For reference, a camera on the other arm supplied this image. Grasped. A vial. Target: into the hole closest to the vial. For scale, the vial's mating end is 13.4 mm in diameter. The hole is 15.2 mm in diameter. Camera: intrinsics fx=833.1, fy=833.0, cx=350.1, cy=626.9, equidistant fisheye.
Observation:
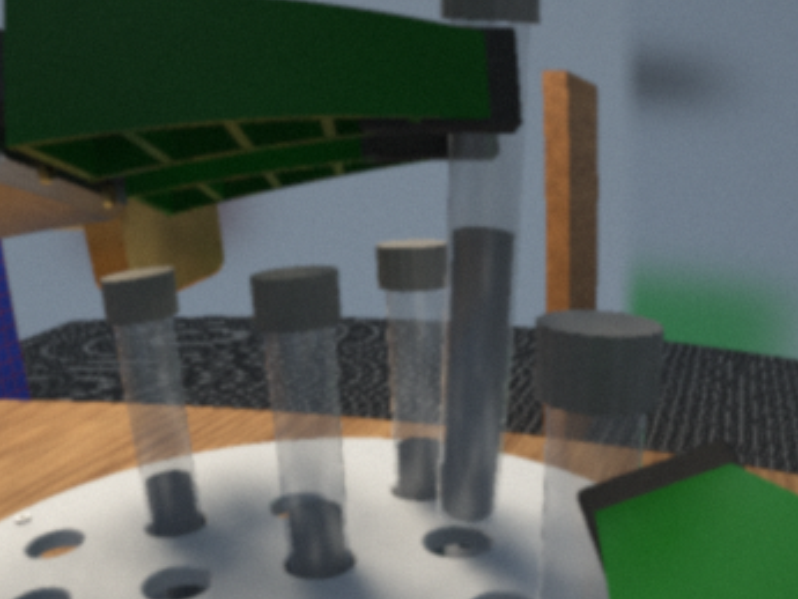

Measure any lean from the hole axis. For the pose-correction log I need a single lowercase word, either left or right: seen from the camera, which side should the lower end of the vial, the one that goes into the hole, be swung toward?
right

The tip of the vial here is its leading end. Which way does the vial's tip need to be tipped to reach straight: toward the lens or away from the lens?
Toward the lens, by 8°.

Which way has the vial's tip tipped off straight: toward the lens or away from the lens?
Away from the lens, by 8°.

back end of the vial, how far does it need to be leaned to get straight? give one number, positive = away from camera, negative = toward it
+8°

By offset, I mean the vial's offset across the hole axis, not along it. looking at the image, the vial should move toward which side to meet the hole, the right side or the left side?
the left side

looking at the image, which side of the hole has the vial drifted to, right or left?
right

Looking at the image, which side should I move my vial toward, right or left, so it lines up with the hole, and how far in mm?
Left, 2.0 mm
